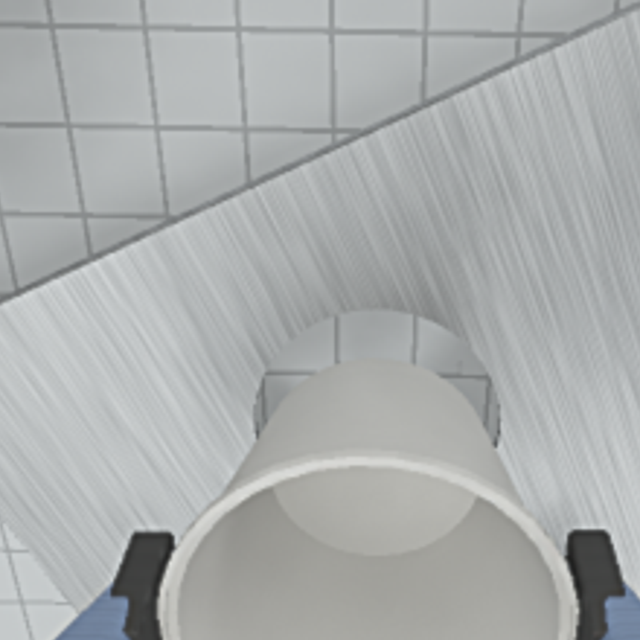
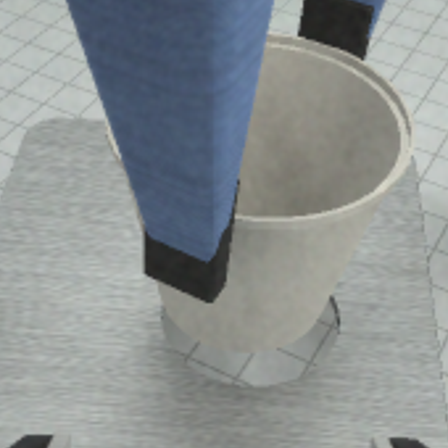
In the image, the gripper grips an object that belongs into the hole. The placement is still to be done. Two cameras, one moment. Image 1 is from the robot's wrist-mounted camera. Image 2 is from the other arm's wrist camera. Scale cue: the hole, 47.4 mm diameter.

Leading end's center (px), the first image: (376, 464)
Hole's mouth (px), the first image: (377, 427)
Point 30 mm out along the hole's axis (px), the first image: (373, 516)
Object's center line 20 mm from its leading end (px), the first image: (373, 523)
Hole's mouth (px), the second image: (250, 313)
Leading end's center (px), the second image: (242, 287)
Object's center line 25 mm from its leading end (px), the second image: (250, 214)
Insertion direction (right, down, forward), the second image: [-0.02, 0.60, 0.80]
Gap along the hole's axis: 8.6 mm
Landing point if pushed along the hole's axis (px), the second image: (240, 309)
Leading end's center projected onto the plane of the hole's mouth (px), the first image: (377, 440)

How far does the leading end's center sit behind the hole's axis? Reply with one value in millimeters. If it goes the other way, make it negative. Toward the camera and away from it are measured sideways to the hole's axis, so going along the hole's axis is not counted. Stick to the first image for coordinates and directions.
2.9

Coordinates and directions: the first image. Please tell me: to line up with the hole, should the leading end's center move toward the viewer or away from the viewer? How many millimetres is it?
2.9 mm toward

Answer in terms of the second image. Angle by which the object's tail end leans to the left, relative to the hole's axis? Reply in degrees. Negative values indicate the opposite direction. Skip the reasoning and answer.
-1
